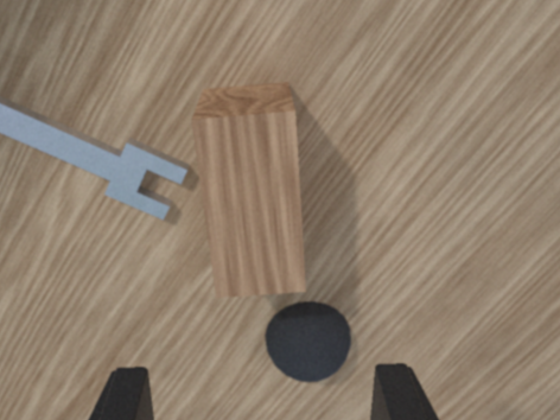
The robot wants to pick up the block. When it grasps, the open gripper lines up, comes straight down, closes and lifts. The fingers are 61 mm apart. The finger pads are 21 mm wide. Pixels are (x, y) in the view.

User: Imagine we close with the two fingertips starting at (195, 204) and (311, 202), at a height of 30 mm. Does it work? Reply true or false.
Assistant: true
